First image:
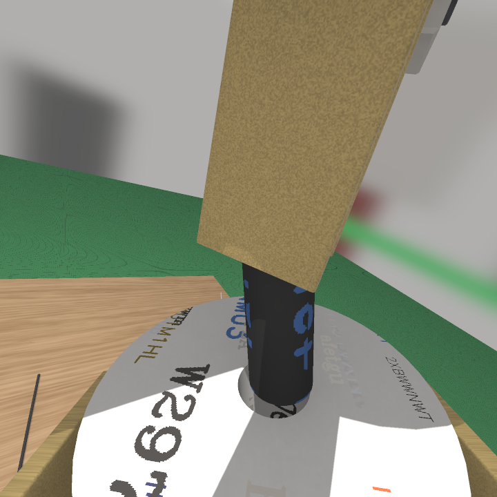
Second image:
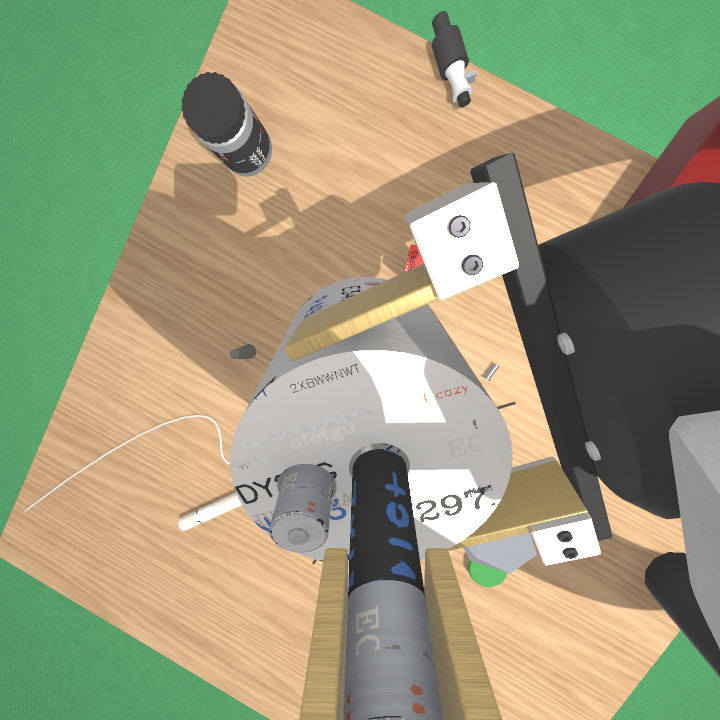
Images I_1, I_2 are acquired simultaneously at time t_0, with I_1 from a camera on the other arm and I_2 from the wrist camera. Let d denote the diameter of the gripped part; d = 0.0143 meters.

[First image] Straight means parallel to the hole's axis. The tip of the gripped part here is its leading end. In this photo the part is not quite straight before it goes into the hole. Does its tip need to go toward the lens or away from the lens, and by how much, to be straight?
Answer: Away from the lens, 2°
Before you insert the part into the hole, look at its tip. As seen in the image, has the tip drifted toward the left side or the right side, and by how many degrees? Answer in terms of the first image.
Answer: The right side, 3 degrees
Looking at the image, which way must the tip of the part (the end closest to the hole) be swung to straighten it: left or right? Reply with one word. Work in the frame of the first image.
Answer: left
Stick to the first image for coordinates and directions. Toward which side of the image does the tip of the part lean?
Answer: Right
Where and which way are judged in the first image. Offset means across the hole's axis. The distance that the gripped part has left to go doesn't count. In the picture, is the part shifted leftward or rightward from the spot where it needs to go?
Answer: It's shifted rightward.
